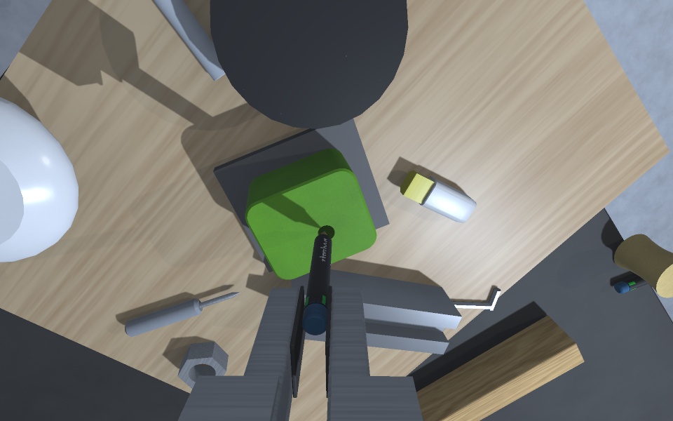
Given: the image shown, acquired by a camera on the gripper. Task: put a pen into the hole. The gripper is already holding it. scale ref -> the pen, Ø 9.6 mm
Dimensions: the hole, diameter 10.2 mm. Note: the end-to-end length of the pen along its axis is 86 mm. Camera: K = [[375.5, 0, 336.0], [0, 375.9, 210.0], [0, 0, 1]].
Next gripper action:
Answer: Swing the pen's rear end 8 degrees to the right and 6 degrees away from the viewer, pivoting on its leading end. Shift the pen 1.0 mm to the right and 2.4 mm away from the viewer. Then guide it straight in.
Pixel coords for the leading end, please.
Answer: (324, 231)
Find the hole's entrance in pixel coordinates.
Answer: (326, 233)
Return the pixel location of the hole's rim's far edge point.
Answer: (328, 240)
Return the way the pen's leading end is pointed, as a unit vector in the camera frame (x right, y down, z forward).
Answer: [0.01, -0.35, 0.94]
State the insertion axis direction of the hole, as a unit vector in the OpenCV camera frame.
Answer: [-0.15, -0.41, 0.90]
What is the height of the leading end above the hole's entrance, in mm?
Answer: 2.3 mm
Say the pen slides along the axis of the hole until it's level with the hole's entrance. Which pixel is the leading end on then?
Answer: (323, 230)
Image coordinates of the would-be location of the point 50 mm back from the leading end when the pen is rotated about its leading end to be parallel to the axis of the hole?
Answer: (337, 282)
